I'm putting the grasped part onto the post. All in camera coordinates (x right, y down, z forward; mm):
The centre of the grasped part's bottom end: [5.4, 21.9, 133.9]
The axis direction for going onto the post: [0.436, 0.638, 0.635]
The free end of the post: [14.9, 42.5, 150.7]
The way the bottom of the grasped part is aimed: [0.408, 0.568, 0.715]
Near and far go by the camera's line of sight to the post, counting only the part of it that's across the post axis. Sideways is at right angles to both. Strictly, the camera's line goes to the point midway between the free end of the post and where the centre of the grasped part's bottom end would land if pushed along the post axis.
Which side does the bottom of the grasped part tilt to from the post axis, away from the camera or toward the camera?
Away

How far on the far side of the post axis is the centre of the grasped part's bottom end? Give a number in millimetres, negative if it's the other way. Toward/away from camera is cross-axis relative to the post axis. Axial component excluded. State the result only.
+0.8

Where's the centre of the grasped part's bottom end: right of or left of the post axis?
Right
